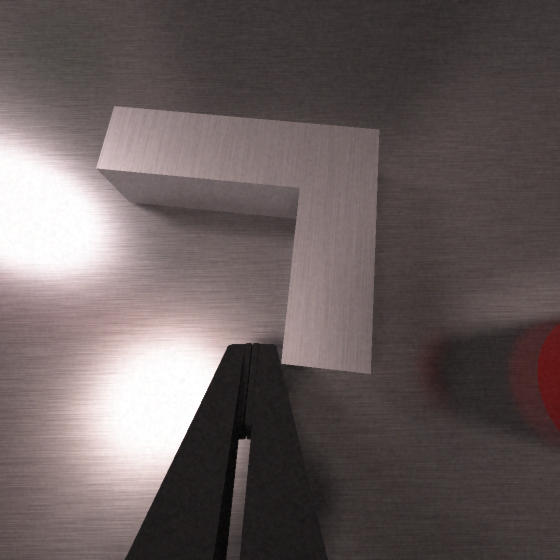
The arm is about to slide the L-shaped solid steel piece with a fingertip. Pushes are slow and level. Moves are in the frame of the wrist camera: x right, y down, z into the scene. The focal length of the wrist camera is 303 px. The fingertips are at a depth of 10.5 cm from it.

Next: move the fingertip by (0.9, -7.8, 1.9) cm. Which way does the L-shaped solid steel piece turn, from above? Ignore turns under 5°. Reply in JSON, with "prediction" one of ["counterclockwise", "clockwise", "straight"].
{"prediction": "straight"}

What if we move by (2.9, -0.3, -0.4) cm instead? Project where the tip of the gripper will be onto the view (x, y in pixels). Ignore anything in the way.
(337, 344)

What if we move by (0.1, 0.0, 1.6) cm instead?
(258, 341)
